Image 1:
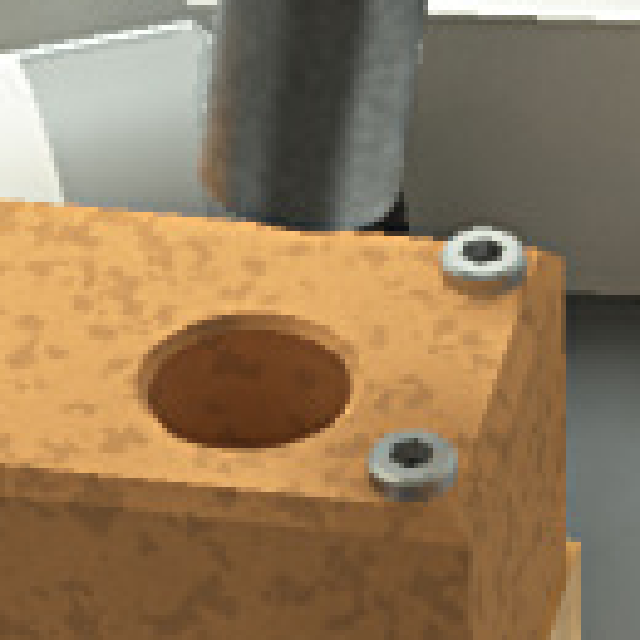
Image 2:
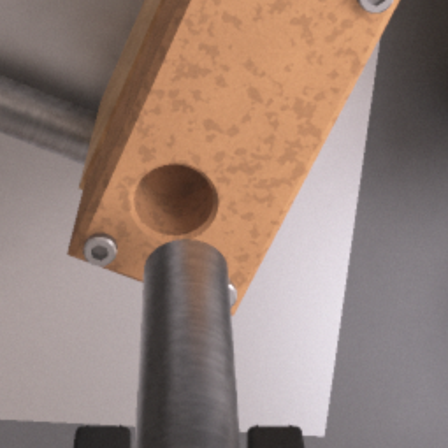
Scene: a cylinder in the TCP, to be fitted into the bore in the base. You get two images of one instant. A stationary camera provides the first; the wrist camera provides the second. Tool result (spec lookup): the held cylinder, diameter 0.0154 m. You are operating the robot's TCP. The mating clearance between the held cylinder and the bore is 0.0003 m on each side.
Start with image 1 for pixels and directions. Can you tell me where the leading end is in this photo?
(296, 177)
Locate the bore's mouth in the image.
(248, 380)
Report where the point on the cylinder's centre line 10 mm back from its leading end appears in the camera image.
(314, 58)
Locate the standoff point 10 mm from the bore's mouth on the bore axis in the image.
(241, 271)
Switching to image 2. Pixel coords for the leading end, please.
(186, 271)
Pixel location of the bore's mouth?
(173, 202)
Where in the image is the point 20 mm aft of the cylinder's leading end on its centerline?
(186, 362)
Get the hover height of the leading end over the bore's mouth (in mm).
15.9
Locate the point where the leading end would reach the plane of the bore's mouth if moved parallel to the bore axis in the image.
(186, 225)
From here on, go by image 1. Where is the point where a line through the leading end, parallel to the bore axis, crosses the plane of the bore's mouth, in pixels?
(306, 352)
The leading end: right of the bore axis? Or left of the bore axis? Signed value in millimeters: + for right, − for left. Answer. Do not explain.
4.6
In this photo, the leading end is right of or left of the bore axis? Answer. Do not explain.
right
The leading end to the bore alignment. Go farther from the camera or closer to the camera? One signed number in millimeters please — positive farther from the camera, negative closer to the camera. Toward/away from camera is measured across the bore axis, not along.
-3.2
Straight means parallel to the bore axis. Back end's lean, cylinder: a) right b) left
a
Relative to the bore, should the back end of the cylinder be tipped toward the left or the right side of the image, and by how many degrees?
Toward the left side, 11 degrees
